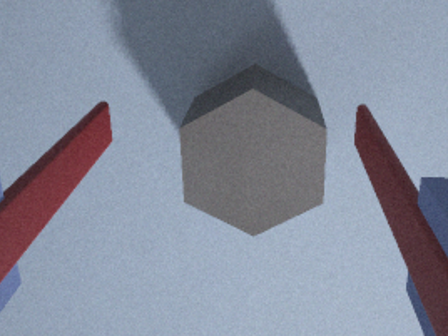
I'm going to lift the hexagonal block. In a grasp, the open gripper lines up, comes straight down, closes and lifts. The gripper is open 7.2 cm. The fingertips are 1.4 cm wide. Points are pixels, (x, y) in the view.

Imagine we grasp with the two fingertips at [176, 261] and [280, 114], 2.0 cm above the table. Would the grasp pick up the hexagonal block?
No.
